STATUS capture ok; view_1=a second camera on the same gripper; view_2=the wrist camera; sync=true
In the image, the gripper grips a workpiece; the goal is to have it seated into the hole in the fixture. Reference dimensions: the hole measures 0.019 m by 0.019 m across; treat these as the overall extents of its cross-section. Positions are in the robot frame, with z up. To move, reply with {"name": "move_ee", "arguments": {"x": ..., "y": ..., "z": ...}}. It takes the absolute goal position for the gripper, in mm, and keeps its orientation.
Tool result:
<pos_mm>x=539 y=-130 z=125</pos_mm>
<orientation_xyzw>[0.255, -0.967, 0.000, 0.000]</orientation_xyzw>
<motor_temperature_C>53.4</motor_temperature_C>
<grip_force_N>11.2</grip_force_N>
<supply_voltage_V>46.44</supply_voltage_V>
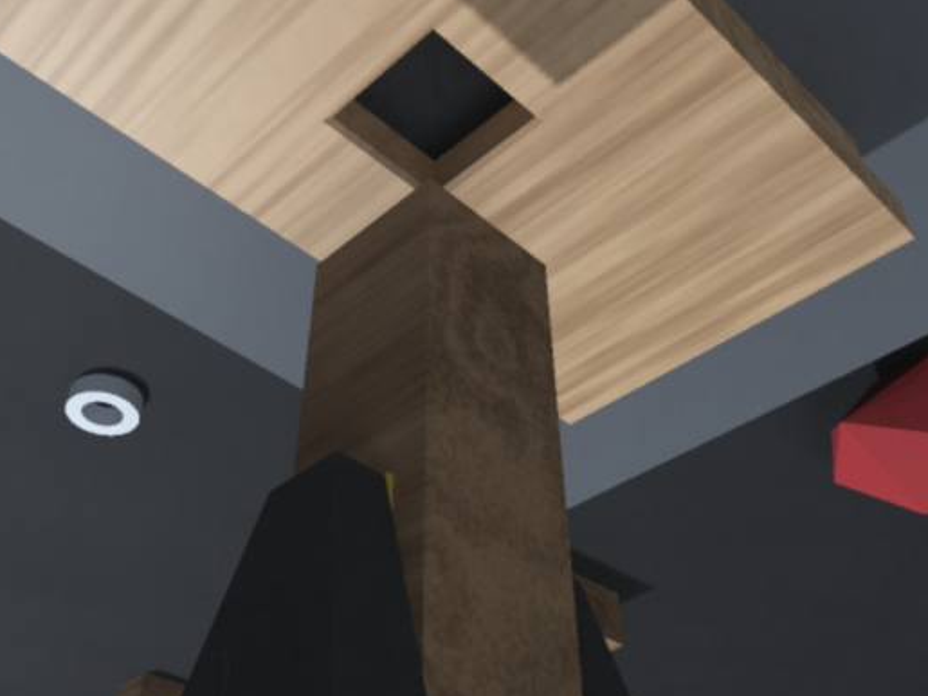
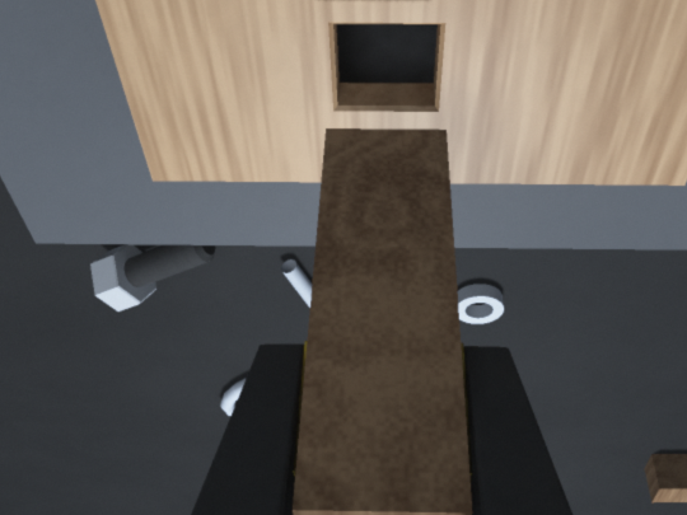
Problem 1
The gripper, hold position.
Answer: {"name": "move_ee", "arguments": {"x": 539, "y": -130, "z": 125}}
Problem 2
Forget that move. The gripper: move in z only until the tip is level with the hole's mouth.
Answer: {"name": "move_ee", "arguments": {"x": 539, "y": -130, "z": 99}}
